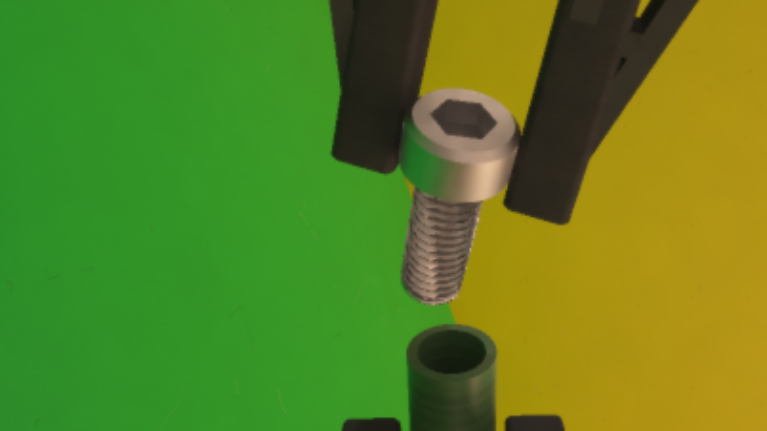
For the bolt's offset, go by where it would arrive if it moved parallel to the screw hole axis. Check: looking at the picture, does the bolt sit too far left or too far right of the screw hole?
Too far left
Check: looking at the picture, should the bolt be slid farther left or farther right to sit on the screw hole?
Farther right
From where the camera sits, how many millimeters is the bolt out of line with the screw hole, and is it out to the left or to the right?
3 mm, to the left
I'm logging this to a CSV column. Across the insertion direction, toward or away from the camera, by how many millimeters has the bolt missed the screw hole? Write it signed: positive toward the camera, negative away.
-8
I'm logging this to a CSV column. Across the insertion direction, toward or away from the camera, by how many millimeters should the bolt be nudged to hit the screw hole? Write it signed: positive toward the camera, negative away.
8
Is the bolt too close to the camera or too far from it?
Too far
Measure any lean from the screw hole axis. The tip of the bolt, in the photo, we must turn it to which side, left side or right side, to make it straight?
right
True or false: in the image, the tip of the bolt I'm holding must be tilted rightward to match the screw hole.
True
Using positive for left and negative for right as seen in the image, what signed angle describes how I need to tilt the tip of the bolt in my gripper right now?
-9°
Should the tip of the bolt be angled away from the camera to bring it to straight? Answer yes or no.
no
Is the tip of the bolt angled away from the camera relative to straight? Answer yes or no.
yes
